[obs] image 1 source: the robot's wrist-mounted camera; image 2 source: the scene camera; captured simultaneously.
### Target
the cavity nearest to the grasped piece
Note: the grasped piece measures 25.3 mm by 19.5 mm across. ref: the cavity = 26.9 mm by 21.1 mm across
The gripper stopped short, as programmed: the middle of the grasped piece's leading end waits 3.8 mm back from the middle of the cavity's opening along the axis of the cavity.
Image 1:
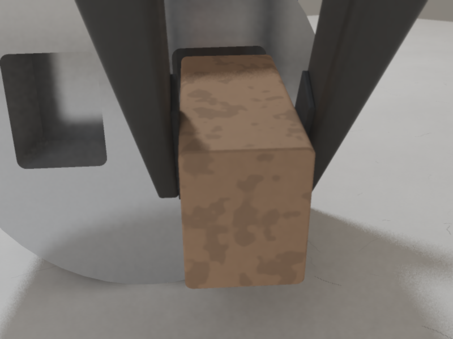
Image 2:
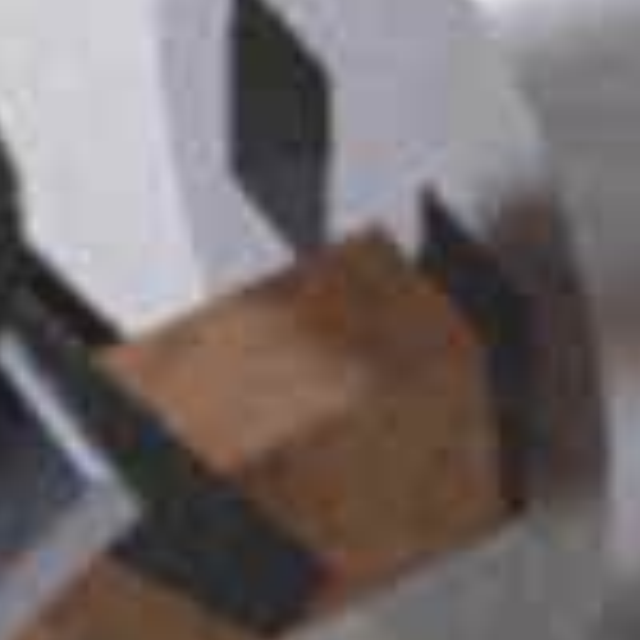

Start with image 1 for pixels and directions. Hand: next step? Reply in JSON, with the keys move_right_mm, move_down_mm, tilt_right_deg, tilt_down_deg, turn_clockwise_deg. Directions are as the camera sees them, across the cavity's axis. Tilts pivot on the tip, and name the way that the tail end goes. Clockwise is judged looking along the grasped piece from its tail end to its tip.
{"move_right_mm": -1.3, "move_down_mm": 0.0, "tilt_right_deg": -1, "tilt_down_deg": -9, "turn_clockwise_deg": -1}
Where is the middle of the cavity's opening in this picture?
[220, 106]
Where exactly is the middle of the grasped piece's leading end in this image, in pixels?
[227, 110]
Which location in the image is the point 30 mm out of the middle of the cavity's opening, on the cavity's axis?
[227, 146]
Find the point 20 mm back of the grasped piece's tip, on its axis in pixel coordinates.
[233, 150]
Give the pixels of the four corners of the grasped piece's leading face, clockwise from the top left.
[180, 56], [272, 54], [268, 158], [185, 161]
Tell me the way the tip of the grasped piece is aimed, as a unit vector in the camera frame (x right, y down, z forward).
[-0.06, -0.49, 0.87]
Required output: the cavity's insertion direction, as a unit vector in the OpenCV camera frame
[-0.05, -0.35, 0.94]
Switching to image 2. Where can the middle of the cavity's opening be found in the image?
[471, 354]
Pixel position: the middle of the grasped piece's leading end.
[442, 375]
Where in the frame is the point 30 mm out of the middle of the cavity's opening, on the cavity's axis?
[178, 455]
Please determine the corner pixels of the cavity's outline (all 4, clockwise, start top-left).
[420, 175], [536, 309], [522, 533], [410, 397]
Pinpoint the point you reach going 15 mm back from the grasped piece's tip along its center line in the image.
[299, 445]
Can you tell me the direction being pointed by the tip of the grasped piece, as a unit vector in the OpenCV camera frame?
[0.84, -0.38, 0.37]
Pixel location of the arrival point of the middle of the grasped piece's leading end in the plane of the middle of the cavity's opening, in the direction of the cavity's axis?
[478, 363]
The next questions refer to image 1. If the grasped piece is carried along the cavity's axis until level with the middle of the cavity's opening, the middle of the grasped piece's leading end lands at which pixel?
[226, 106]
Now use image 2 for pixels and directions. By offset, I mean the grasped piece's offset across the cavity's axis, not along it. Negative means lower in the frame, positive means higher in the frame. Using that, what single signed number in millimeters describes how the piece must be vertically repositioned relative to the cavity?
+1.0 mm
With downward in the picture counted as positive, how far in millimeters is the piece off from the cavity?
+1.0 mm
